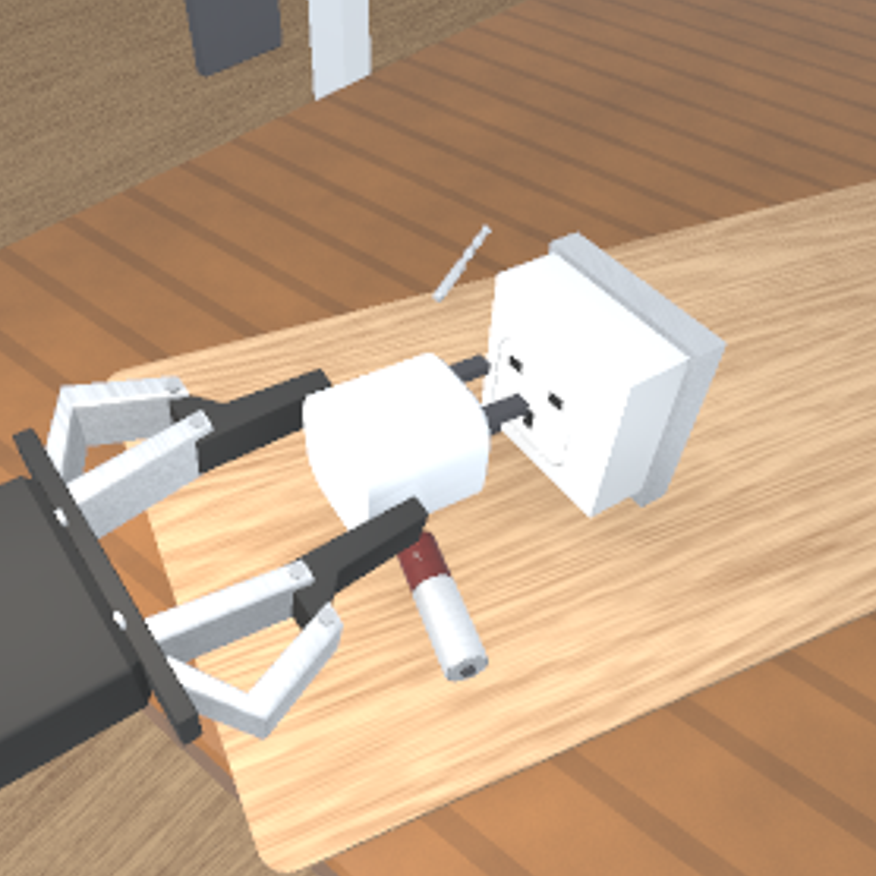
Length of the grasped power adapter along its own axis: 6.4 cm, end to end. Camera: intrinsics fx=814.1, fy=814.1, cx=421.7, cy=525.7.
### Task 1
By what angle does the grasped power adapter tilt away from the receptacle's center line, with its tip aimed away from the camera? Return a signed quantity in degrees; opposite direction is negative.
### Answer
-2.5
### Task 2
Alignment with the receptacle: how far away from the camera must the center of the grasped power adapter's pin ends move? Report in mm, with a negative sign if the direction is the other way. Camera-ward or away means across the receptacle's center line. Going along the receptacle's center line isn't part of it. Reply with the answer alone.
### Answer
5
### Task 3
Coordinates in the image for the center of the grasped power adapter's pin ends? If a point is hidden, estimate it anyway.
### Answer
(501, 404)
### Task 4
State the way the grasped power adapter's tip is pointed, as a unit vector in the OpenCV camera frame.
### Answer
[0.86, -0.38, 0.33]
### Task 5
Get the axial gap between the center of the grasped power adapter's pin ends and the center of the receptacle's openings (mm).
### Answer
14 mm
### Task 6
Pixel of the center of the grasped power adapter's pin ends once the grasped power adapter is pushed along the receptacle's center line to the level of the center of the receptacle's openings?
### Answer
(533, 389)
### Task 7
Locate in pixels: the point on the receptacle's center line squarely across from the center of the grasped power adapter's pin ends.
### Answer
(499, 417)
